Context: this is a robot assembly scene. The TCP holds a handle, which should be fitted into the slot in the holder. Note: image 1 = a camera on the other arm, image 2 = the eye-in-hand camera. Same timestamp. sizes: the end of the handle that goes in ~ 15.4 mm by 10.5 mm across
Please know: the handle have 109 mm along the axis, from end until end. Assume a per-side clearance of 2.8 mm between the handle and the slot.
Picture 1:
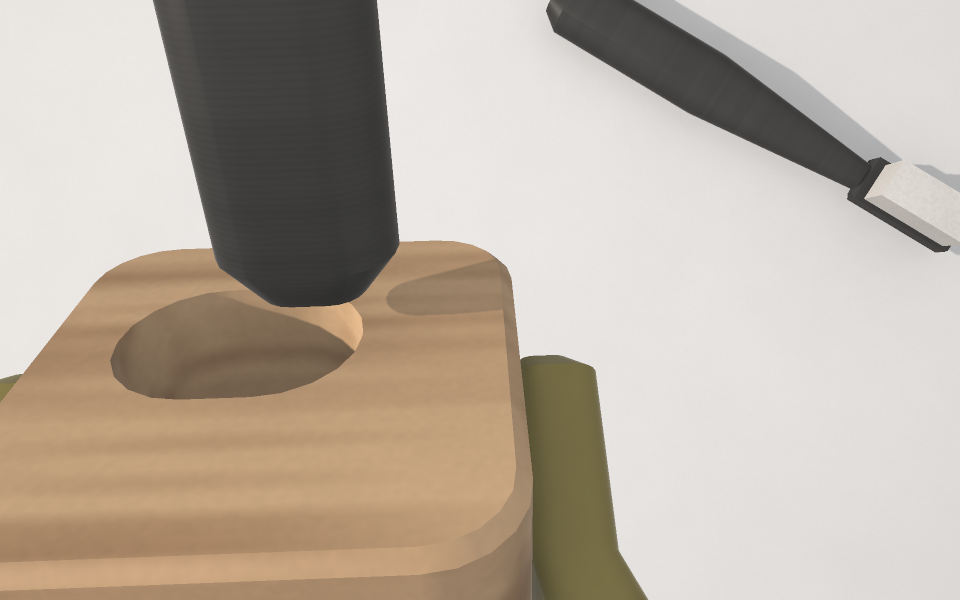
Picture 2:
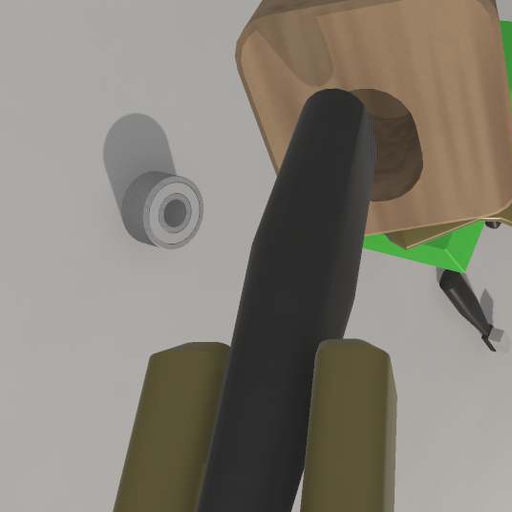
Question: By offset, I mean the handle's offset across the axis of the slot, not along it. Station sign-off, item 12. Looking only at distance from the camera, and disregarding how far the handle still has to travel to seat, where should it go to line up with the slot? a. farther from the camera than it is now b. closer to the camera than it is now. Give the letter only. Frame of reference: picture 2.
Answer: a
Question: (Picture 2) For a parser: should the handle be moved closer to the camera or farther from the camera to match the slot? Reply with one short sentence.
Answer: It should be moved farther from the camera.
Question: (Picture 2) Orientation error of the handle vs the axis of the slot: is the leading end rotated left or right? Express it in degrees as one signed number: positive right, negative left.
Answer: 0
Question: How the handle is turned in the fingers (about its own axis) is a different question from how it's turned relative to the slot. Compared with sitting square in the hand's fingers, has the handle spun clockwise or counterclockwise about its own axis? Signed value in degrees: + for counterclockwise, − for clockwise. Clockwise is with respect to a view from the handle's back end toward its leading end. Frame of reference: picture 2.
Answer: 9
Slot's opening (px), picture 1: (240, 338)
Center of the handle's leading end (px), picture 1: (315, 287)
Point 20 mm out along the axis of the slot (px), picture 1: (185, 110)
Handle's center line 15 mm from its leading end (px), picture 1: (287, 120)
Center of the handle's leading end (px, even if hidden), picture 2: (342, 124)
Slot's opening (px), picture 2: (372, 148)
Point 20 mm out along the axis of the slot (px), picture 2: (362, 209)
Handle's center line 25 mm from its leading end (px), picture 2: (322, 203)
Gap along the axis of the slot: 3.0 mm
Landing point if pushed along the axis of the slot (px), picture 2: (344, 116)
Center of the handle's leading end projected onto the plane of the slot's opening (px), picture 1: (320, 315)
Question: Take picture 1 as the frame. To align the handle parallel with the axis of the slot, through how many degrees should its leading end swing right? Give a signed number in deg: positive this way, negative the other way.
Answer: 0
